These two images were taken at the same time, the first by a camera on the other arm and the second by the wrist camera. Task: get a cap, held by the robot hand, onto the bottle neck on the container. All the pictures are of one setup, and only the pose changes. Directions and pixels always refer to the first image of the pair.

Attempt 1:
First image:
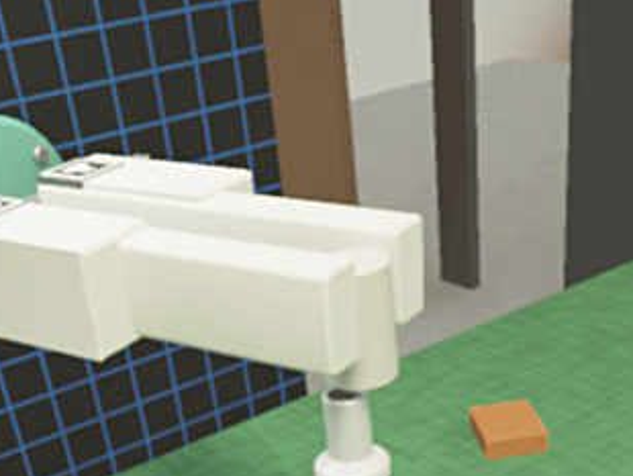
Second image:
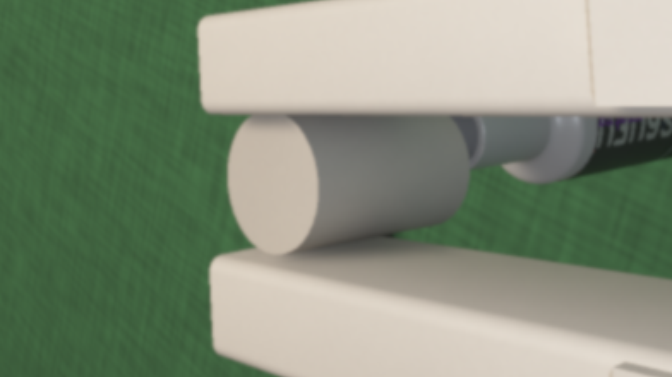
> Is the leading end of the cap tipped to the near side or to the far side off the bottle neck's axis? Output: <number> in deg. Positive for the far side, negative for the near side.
1
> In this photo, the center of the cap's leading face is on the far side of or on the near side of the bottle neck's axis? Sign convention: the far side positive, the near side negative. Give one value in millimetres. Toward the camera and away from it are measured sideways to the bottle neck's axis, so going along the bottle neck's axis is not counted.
1.6
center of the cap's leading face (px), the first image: (362, 374)
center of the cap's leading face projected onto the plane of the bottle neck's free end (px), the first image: (363, 388)
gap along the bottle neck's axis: 3.4 mm

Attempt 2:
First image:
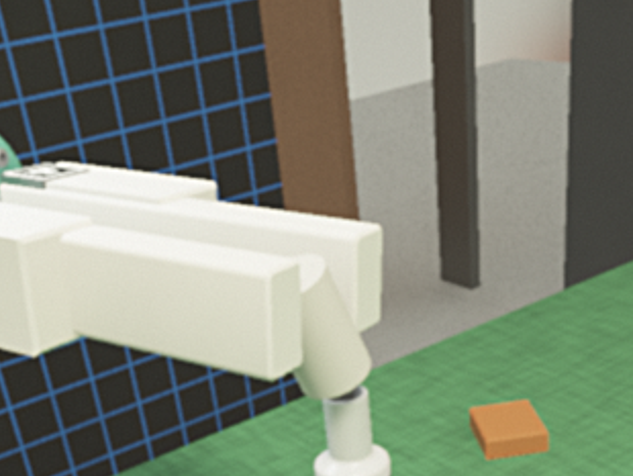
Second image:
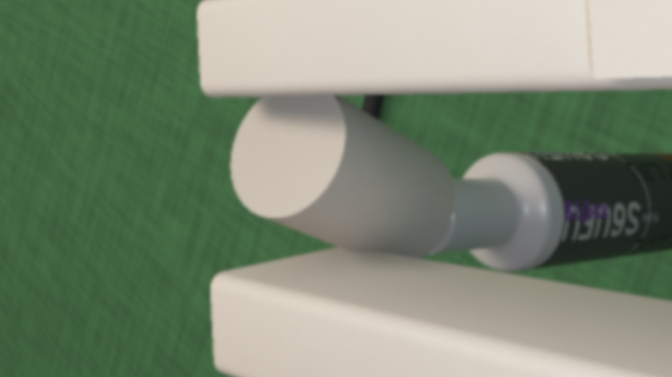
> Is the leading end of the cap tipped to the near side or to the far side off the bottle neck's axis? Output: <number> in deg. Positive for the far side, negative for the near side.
9
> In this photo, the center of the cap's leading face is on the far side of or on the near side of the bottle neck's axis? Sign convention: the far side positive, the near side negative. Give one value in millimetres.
-1.3
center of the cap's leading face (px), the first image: (336, 375)
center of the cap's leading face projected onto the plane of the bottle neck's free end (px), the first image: (339, 396)
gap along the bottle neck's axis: 5.2 mm

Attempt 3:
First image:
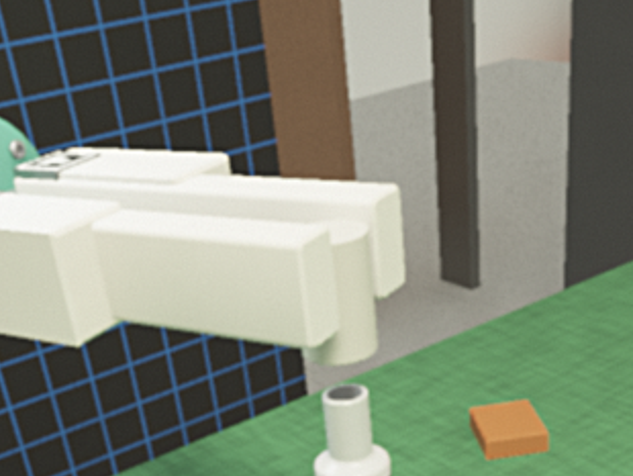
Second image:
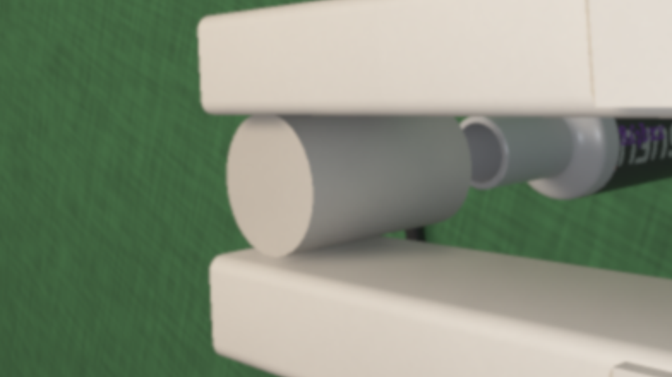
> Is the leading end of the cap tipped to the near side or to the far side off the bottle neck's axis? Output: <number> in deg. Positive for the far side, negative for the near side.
0
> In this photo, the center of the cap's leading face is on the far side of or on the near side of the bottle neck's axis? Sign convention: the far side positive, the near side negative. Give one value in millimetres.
0.0
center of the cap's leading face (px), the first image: (340, 350)
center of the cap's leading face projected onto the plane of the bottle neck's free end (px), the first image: (344, 393)
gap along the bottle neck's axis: 10.6 mm

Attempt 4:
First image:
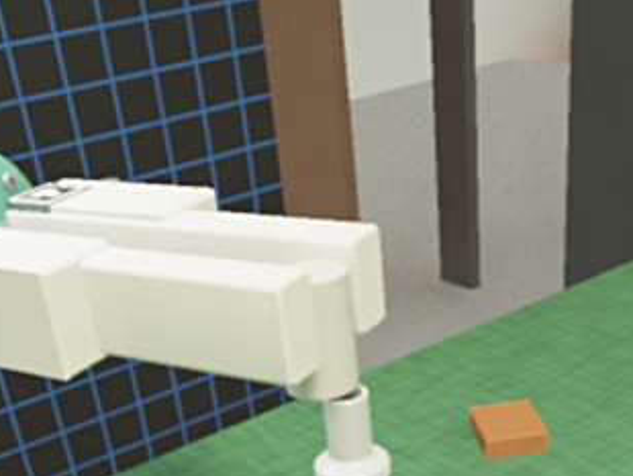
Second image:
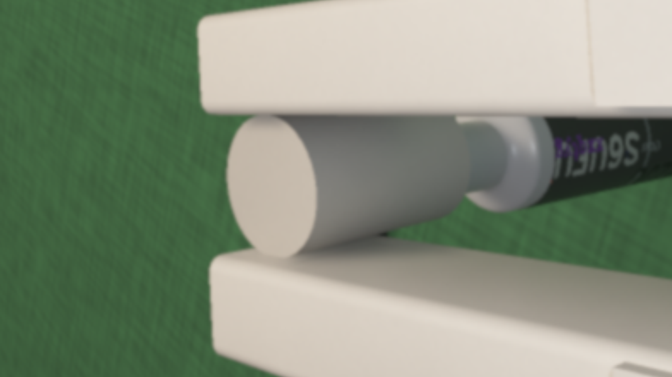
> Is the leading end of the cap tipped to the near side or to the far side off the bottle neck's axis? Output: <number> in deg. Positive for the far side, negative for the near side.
-2
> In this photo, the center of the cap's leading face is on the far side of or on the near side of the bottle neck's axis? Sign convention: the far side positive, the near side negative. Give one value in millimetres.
1.4
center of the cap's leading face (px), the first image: (322, 385)
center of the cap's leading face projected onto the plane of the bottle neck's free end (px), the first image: (323, 393)
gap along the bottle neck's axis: 1.9 mm

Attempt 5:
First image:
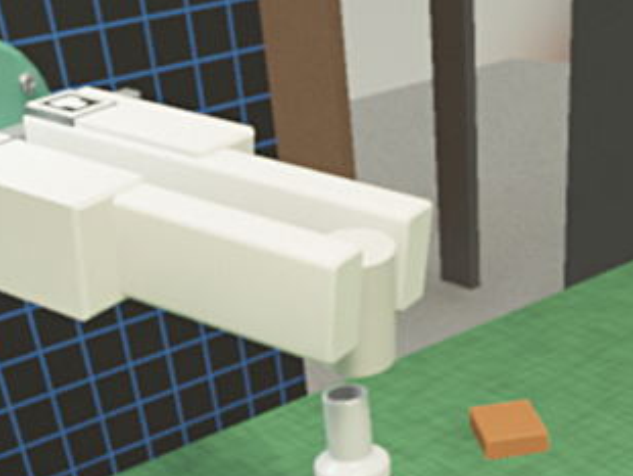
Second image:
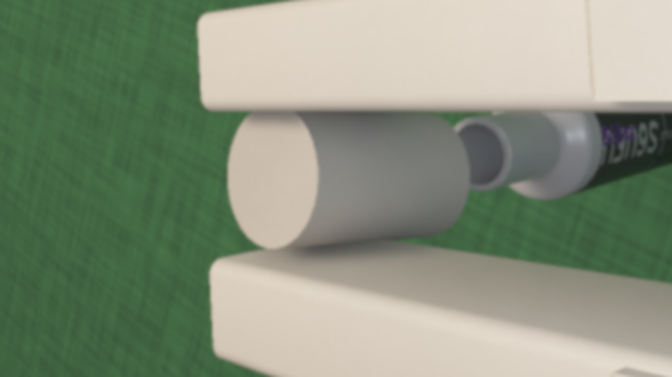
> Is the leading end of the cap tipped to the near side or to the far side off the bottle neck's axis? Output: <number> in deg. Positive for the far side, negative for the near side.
10
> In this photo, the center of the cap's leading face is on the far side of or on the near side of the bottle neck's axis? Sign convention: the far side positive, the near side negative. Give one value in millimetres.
-0.3
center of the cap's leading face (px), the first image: (358, 356)
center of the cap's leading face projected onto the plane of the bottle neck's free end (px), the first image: (361, 392)
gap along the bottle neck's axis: 8.7 mm
